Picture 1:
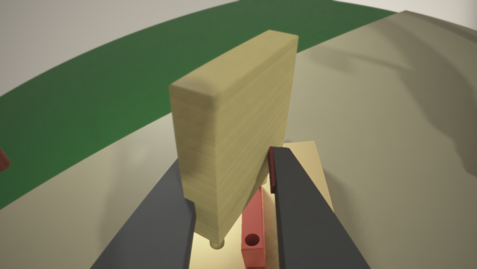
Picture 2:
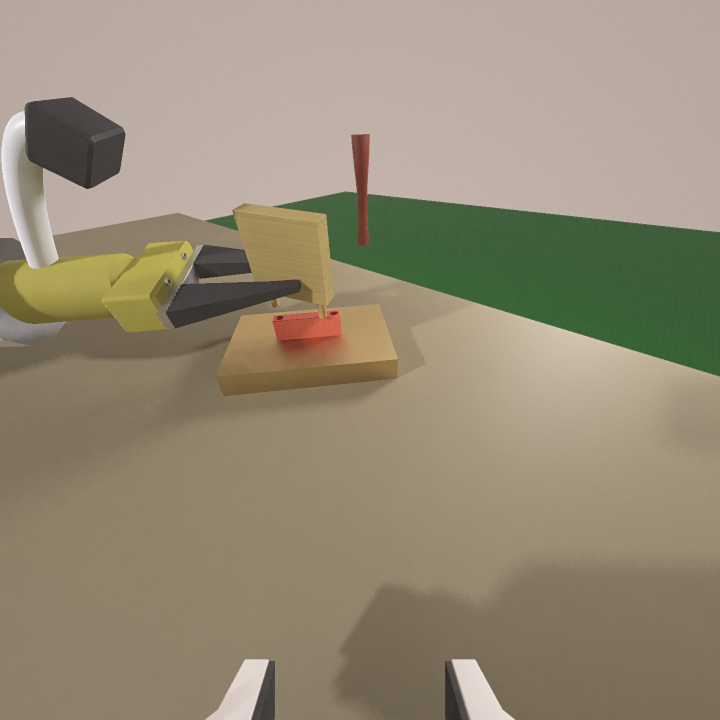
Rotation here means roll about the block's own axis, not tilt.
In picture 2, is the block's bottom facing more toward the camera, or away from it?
away
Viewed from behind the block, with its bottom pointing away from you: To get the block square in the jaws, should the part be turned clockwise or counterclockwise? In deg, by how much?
counterclockwise, 27.1°
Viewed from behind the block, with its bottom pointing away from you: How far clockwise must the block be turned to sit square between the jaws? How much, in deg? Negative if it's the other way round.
-27.1
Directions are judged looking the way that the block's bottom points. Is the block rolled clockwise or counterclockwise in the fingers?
clockwise
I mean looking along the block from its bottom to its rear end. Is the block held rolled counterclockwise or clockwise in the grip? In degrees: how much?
counterclockwise, 27.1°
